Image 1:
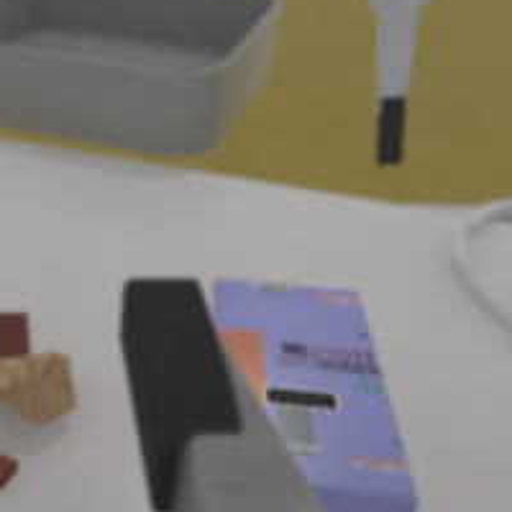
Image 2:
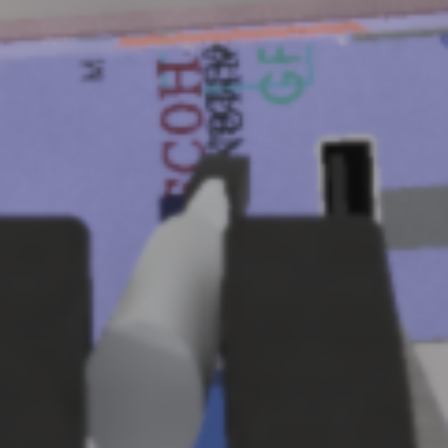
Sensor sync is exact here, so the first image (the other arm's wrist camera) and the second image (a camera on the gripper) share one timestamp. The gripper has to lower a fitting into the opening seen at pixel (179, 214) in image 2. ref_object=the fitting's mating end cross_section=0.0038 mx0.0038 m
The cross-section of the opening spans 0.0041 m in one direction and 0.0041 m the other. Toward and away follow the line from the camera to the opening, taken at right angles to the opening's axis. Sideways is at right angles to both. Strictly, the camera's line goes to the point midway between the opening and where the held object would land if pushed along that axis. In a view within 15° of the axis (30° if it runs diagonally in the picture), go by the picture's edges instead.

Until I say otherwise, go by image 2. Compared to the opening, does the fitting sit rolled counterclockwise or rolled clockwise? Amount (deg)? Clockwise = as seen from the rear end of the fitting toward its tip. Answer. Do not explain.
Clockwise, 4 deg

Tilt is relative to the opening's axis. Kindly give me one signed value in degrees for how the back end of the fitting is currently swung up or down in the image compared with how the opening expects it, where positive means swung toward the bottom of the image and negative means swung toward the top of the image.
+8°

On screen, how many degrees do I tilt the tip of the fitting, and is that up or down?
8°, down
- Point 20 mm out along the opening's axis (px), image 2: (180, 245)
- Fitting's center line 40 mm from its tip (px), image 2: (161, 348)
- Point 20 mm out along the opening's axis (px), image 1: (311, 257)
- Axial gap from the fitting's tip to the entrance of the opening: 41.2 mm
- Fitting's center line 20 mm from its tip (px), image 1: (395, 41)
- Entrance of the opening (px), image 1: (293, 348)
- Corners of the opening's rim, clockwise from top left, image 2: (157, 195), (199, 192), (201, 233), (160, 236)
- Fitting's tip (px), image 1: (388, 162)
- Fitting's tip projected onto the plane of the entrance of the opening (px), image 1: (340, 364)
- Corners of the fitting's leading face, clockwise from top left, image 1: (375, 159), (399, 159), (402, 165), (377, 166)

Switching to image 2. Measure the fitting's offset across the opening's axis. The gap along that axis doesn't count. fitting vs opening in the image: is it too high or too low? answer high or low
high

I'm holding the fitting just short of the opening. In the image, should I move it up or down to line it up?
down
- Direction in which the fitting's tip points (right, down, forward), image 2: [0.13, -0.33, 0.94]
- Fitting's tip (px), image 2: (225, 177)
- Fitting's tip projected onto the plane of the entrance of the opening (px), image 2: (214, 125)

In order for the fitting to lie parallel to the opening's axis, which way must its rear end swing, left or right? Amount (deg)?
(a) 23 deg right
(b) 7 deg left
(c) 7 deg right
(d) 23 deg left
c

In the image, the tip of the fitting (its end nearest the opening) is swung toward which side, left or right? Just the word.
right

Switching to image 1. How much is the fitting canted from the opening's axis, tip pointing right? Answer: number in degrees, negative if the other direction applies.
9

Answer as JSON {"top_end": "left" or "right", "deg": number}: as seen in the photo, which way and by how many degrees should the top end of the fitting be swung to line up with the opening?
{"top_end": "right", "deg": 9}

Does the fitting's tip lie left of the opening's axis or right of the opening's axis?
Right

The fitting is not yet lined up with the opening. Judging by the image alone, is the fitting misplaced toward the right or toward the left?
Toward the right
